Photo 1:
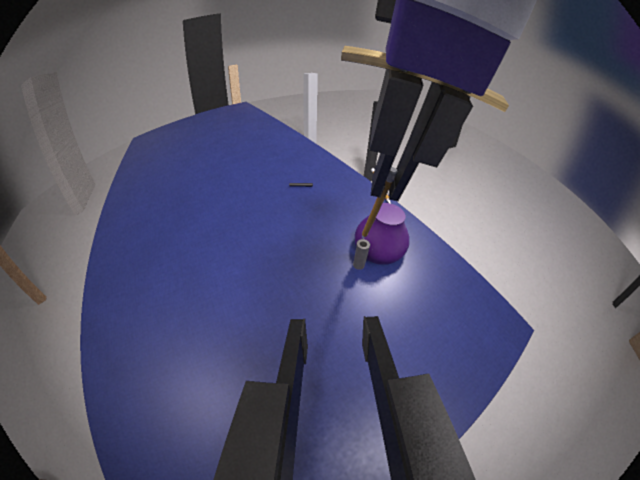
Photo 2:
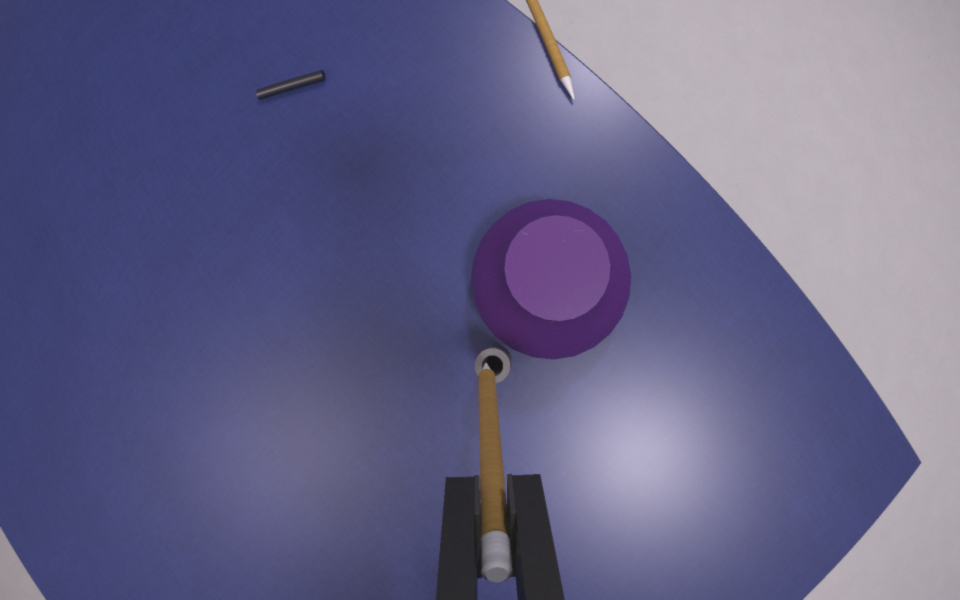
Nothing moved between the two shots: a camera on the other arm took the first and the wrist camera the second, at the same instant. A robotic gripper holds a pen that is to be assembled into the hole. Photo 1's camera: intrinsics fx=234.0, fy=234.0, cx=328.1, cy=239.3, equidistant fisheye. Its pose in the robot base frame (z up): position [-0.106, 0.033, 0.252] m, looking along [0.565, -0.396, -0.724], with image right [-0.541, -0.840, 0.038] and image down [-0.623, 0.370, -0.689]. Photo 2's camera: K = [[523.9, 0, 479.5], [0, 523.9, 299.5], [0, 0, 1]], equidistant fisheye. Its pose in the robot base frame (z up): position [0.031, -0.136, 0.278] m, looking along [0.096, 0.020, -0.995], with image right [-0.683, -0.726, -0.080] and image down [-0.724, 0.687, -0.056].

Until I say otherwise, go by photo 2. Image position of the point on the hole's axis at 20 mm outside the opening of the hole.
(489, 369)

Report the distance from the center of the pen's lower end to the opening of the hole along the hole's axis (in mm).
7 mm

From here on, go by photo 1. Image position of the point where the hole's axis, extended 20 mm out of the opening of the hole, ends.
(365, 232)

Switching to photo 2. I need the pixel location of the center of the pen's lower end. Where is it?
(485, 363)

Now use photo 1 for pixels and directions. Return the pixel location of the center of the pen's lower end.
(362, 239)

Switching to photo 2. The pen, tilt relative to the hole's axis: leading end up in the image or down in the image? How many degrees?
up, 18°

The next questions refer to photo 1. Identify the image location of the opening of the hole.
(363, 244)

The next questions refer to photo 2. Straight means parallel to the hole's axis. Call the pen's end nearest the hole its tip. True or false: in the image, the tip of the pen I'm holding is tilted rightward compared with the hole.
False

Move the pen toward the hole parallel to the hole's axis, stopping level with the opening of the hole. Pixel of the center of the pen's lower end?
(487, 362)

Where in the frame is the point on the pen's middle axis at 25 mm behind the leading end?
(487, 387)

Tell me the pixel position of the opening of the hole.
(492, 366)

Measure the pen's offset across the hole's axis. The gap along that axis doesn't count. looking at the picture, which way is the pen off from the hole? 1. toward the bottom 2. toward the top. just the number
2

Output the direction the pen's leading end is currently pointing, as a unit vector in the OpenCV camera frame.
[-0.01, -0.26, 0.96]

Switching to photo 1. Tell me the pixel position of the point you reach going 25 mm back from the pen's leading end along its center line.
(366, 229)

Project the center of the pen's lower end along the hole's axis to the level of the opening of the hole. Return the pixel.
(361, 242)
